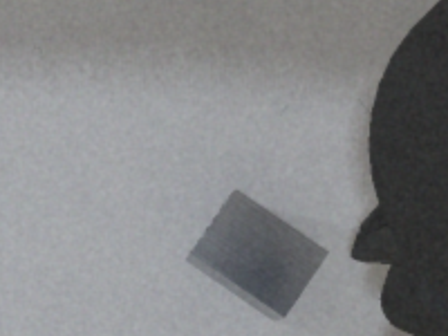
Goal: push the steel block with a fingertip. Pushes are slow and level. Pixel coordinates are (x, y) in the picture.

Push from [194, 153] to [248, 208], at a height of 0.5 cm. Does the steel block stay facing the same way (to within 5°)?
No.
